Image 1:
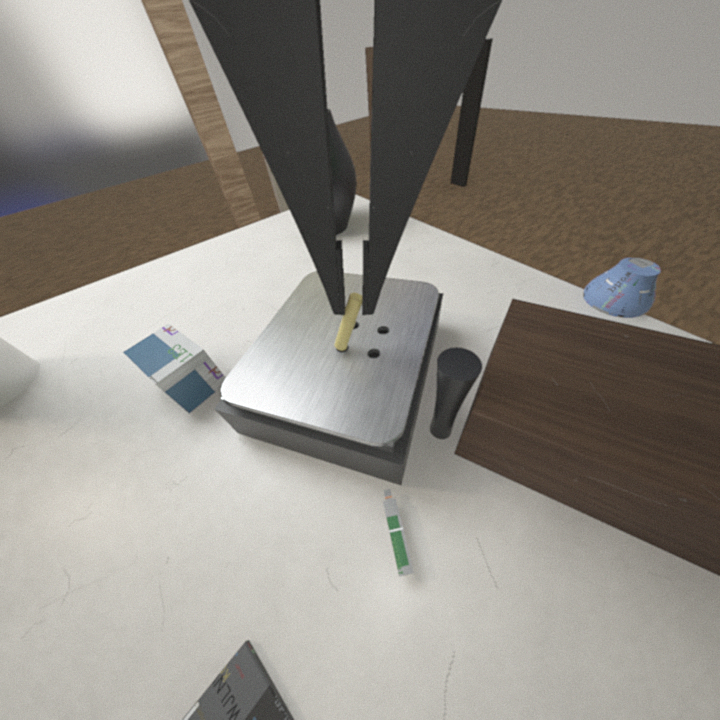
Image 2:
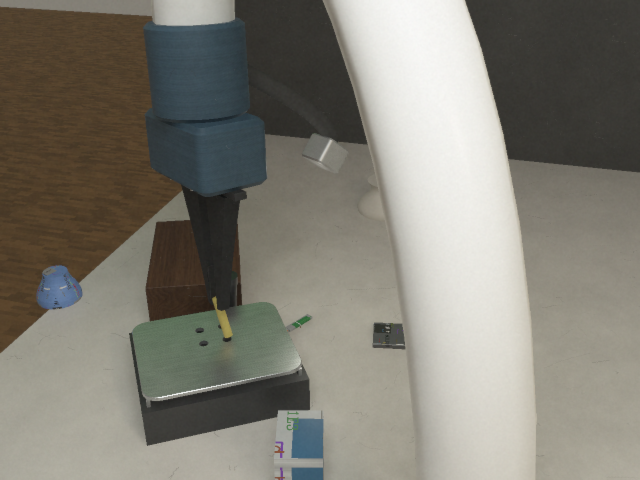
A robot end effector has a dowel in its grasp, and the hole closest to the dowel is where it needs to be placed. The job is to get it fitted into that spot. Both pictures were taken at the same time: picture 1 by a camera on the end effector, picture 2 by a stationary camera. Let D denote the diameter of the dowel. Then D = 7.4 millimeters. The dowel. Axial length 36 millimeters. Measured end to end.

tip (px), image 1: (340, 346)
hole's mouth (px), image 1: (342, 347)
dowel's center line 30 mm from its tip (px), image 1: (353, 305)
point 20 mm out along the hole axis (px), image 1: (337, 322)
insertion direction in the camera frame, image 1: [0.09, 0.64, 0.76]
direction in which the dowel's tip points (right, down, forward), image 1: [-0.28, 0.66, 0.70]
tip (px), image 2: (228, 336)
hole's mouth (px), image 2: (227, 339)
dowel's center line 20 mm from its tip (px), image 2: (221, 314)
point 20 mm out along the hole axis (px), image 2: (225, 319)
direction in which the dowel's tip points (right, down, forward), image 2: [0.27, 0.94, 0.21]
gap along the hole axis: 2.7 mm
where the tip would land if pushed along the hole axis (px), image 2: (228, 338)
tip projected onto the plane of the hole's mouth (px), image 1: (341, 349)
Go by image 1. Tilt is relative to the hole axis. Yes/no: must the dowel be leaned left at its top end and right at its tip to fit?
yes
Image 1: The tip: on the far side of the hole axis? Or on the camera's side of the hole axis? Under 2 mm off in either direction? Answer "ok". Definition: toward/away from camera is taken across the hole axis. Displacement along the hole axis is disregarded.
ok
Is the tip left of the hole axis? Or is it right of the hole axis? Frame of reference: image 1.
left
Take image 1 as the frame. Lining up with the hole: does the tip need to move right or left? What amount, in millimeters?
right, 1.0 mm
